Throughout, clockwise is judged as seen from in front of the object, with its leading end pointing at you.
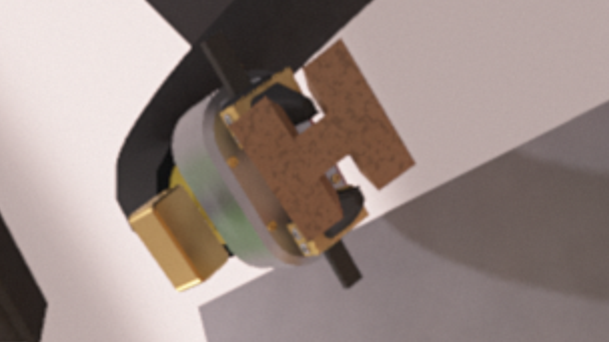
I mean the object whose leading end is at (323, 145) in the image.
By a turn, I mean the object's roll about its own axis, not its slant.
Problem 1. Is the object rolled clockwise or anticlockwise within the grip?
Anticlockwise
